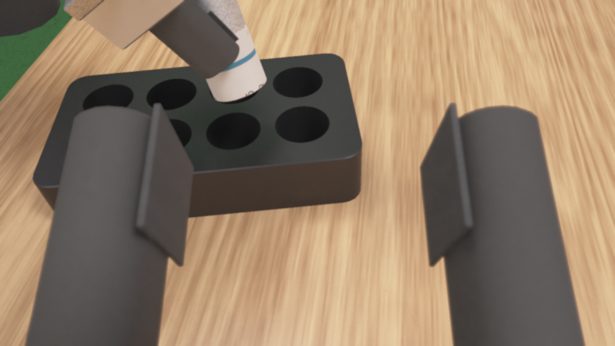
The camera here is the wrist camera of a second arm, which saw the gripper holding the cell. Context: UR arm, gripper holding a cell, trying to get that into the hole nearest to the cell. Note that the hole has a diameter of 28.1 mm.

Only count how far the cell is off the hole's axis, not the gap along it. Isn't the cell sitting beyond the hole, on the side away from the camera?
No

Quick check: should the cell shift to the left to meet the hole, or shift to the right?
It should shift to the left.

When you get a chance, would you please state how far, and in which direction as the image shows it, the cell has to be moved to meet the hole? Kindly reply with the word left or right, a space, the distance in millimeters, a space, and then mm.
left 7.6 mm

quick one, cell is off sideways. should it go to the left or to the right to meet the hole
to the left

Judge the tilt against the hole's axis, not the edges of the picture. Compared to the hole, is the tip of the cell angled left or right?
Right.

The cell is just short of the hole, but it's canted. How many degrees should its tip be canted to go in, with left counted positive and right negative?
+10°

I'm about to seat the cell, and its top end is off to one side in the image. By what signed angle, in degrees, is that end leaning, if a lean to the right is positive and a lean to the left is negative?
-10°

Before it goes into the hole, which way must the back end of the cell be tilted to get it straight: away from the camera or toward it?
The back end must be tilted 17° toward the camera.

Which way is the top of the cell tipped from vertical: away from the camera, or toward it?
away
